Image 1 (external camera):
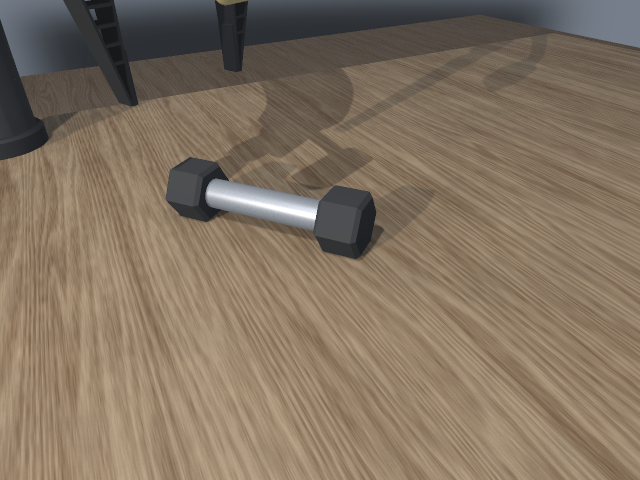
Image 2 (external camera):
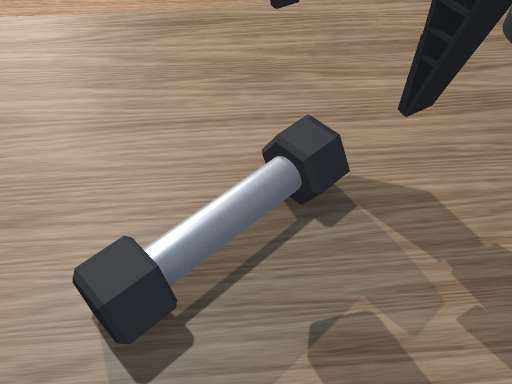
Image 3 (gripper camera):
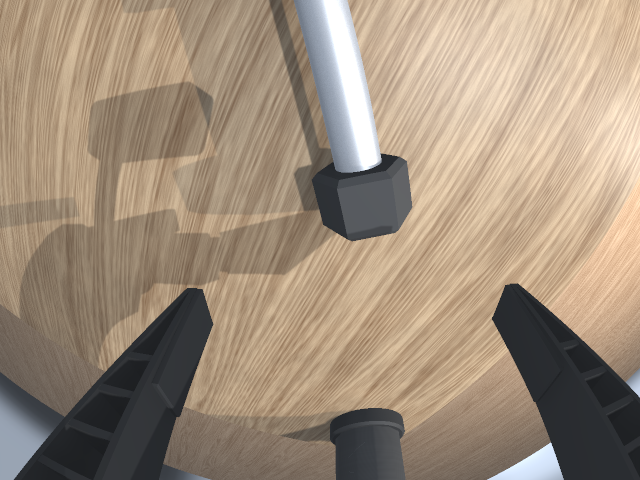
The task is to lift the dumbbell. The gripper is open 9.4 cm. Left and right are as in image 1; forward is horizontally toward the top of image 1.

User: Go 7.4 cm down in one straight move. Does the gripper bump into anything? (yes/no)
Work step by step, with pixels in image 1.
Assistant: Path of the gripper's tip: (185, 85) to (201, 173)
Height above the table: 10.5 cm to 3.1 cm
Nothing is in the way.
Answer: no
